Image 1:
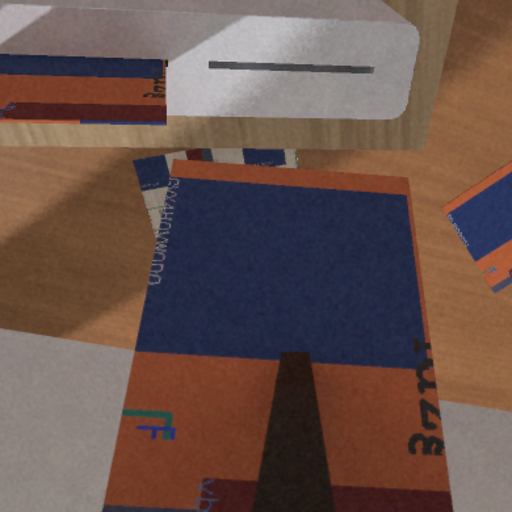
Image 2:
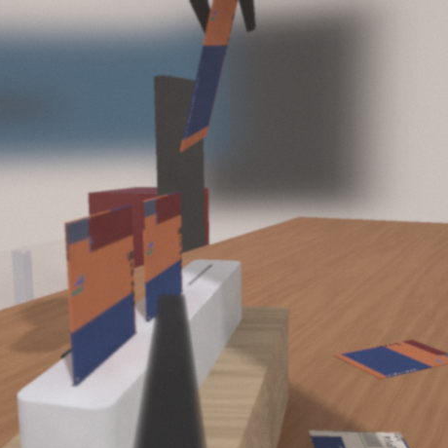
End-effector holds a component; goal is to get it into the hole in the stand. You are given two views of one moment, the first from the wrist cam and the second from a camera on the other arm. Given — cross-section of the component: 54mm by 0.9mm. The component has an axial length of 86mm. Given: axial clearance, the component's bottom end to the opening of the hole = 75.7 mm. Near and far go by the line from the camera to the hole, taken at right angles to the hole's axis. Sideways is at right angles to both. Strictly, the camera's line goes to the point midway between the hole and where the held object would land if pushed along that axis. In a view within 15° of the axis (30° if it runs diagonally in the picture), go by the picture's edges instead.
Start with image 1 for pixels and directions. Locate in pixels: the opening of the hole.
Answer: [293, 67]

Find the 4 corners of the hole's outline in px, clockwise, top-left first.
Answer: [209, 61], [374, 66], [373, 73], [209, 68]

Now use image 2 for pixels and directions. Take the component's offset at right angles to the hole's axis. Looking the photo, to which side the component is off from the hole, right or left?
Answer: Left

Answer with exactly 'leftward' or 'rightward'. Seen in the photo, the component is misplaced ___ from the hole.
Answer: leftward

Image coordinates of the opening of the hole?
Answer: [201, 273]

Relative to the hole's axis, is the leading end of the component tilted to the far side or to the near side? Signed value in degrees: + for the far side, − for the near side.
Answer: 13

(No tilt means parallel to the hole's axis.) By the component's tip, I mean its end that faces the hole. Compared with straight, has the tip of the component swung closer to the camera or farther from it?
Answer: farther

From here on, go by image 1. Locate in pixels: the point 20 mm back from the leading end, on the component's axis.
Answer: [289, 233]

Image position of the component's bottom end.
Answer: [291, 169]

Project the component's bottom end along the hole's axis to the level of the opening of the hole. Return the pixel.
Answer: [253, 69]

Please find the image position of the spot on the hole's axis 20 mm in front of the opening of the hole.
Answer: [304, 87]

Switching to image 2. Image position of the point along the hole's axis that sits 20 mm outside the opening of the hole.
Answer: [200, 240]

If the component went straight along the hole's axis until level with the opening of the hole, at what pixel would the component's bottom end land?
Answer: [197, 278]

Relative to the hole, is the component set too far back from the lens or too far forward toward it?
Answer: Too far forward toward the lens, 13.1 mm.

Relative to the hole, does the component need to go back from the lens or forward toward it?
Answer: Back from the lens, 13.1 mm.

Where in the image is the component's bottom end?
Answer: [194, 142]

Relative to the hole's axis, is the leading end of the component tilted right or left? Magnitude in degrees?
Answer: 14° left

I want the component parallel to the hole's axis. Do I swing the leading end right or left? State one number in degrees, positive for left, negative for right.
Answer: -14

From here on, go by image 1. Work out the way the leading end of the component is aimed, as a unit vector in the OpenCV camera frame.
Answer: [0.03, -0.81, 0.58]

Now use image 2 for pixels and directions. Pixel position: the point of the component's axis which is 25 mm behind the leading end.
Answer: [204, 97]

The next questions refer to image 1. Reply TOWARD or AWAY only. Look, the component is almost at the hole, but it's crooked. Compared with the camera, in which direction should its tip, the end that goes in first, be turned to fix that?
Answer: AWAY
